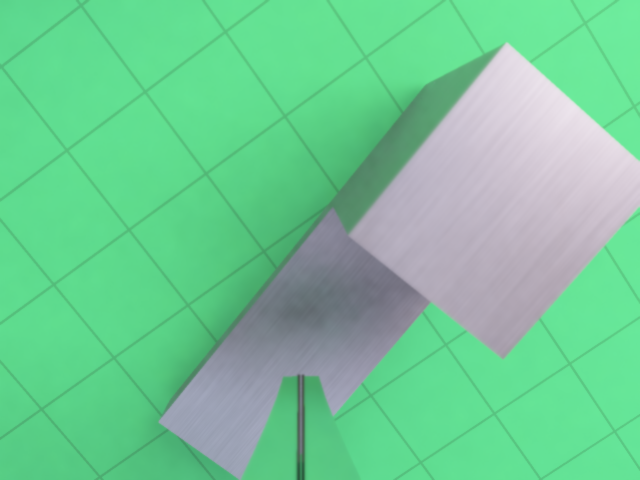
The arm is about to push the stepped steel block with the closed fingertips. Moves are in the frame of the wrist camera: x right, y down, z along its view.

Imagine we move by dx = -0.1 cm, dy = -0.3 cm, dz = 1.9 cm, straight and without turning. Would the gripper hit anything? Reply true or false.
false

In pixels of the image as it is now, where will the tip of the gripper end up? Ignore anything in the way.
(301, 362)

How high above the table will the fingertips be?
2.2 cm
